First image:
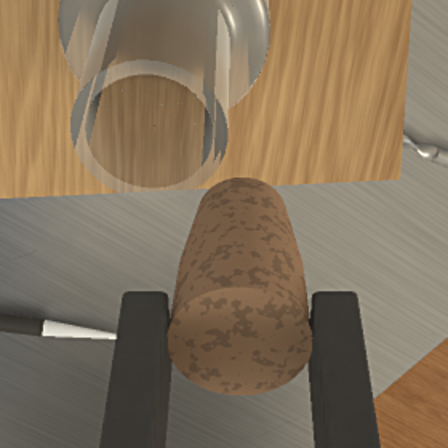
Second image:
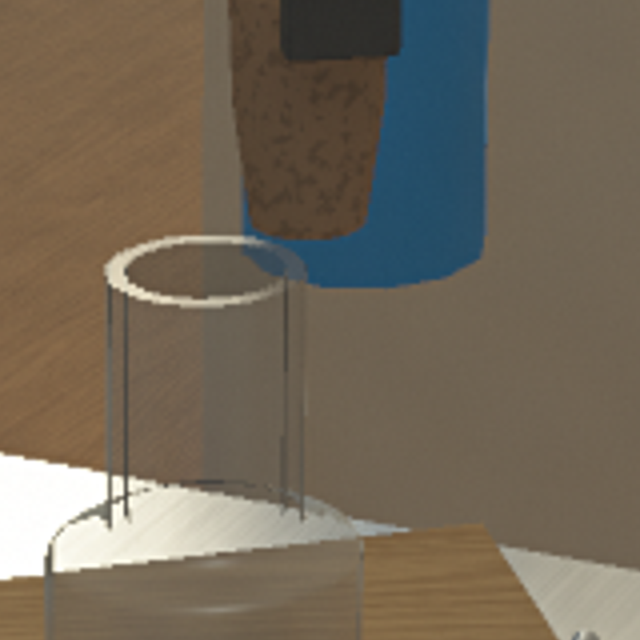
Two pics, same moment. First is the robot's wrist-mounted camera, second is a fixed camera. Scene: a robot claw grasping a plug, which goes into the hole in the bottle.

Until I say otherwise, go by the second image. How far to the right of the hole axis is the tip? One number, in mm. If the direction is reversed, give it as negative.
15
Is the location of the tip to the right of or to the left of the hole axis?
Right
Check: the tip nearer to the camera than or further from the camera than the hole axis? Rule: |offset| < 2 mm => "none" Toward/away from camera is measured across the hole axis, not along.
Further
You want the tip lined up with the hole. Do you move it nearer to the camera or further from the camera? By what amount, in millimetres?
Nearer, 20 mm
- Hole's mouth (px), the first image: (149, 133)
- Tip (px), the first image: (242, 215)
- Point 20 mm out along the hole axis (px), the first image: (140, 194)
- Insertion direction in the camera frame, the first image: [0.00, -0.64, 0.77]
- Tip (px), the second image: (308, 220)
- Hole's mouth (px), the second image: (206, 269)
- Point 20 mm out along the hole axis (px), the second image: (206, 138)
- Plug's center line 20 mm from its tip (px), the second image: (308, 92)
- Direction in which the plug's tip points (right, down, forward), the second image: [-0.04, 0.97, 0.24]
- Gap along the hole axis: 0 mm
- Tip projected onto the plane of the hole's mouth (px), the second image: (308, 221)
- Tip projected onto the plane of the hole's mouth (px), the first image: (242, 214)
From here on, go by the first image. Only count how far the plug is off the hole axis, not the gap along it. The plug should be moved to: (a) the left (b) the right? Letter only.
a
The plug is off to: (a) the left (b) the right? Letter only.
b
